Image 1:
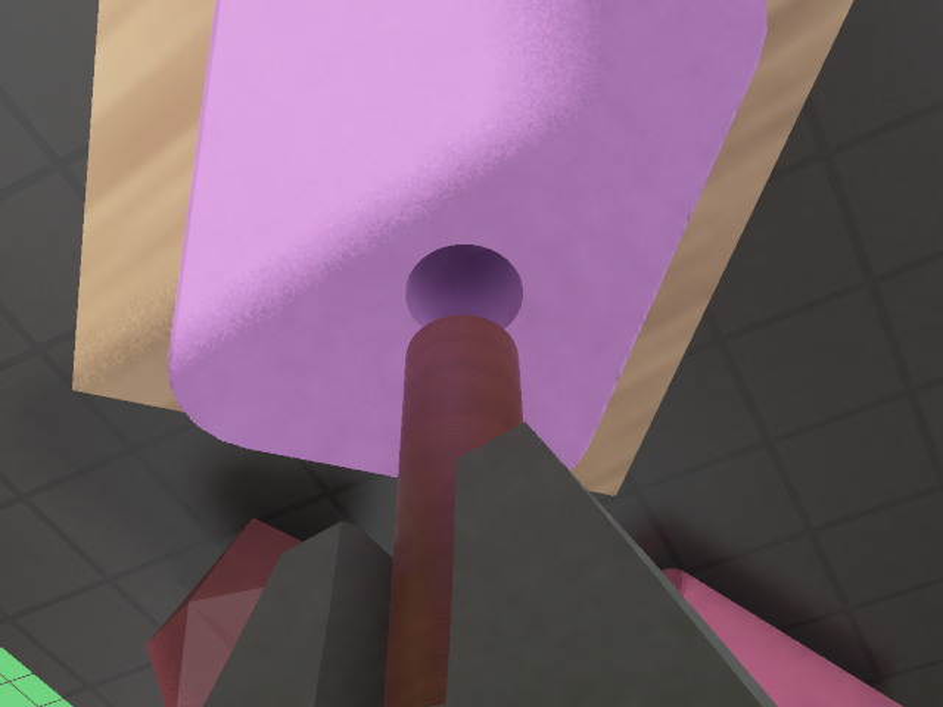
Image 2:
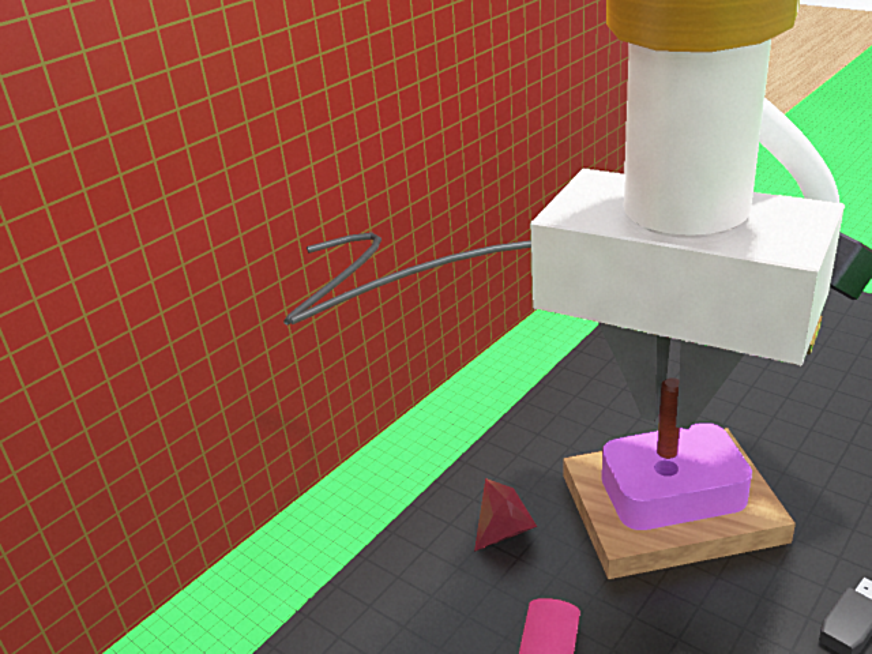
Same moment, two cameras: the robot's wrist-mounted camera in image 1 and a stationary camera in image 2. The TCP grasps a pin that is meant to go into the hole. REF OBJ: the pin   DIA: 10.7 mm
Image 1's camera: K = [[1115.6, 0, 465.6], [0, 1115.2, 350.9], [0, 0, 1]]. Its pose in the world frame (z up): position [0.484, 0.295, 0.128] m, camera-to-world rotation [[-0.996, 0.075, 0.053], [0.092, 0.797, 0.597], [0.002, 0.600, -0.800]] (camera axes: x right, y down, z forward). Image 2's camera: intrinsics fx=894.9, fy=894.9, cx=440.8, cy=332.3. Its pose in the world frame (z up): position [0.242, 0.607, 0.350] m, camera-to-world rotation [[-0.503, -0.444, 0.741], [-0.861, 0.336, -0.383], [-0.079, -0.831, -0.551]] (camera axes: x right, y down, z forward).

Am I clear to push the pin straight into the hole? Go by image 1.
Yes. It's lined up and straight, so push it straight in.
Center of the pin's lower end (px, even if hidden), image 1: (462,351)
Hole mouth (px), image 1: (464,294)
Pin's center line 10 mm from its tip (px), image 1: (462,418)
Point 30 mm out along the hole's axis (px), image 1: (464,503)
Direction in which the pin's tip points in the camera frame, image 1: [-0.01, -0.60, 0.80]
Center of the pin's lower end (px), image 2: (667,454)
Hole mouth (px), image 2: (666,468)
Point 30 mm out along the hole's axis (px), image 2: (670,422)
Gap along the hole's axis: 9 mm
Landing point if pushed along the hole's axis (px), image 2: (665,468)
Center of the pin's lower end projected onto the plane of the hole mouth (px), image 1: (462,296)
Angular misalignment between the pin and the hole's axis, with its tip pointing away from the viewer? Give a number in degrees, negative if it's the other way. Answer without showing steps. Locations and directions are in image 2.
0
